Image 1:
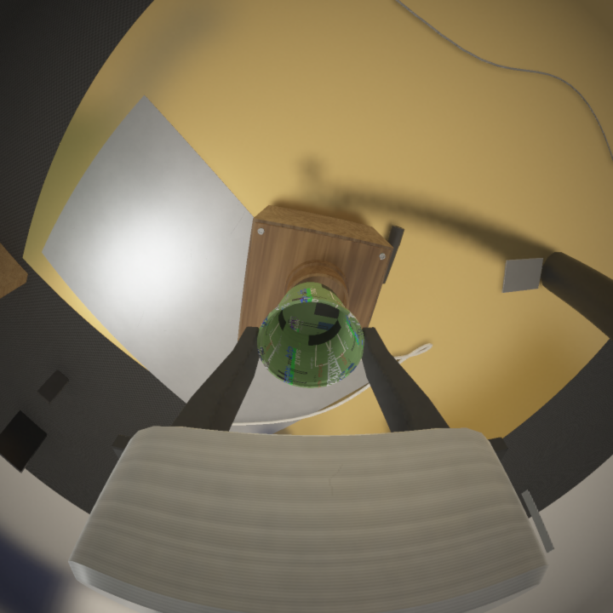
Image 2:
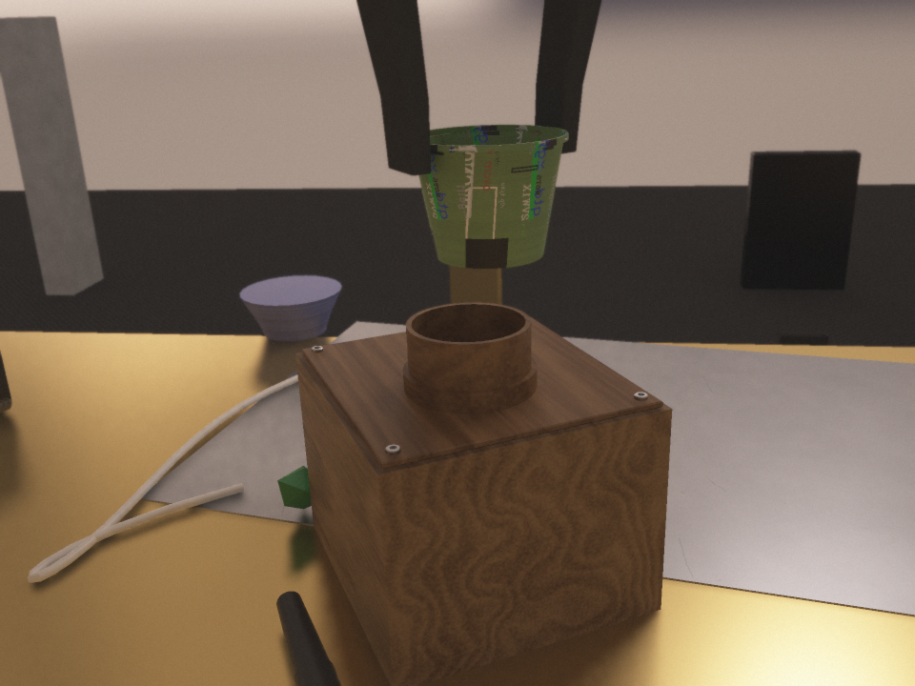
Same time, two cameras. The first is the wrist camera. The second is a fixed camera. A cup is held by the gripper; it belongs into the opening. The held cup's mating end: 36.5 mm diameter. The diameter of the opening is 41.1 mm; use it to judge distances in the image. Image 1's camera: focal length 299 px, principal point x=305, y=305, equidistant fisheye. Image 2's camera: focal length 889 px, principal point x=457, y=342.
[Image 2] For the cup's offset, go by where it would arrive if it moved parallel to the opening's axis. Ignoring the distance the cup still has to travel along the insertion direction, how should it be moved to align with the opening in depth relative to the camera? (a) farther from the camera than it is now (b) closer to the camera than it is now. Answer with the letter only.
a
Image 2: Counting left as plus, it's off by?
-8 mm
